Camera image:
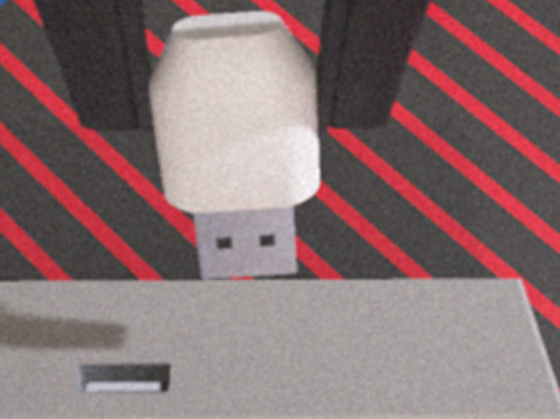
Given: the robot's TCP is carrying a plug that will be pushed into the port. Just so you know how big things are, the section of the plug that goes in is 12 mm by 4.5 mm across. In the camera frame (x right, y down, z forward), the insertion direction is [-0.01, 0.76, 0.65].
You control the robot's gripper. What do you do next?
Tilt the plug's rear end 4 degrees right and 4 degrees to the near side, pivoting on its tip. Move the plug 17.0 mm left and 4.2 mm to the near side. Then push it straight in.
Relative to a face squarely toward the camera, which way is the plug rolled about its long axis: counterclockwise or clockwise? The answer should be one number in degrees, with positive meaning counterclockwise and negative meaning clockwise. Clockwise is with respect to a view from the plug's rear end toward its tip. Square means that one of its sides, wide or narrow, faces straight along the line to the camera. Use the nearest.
-2
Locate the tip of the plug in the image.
[248, 266]
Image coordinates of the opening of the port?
[123, 377]
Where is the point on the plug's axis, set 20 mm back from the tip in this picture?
[236, 131]
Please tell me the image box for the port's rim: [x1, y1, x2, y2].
[73, 363, 171, 392]
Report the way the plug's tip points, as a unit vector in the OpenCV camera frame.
[0.07, 0.80, 0.60]
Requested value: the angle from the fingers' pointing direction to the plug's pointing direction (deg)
26 degrees
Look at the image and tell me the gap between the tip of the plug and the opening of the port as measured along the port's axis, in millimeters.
15.2 mm
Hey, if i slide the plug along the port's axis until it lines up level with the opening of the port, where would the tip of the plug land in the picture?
[247, 347]
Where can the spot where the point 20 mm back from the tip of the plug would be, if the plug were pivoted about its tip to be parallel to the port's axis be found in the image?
[250, 137]
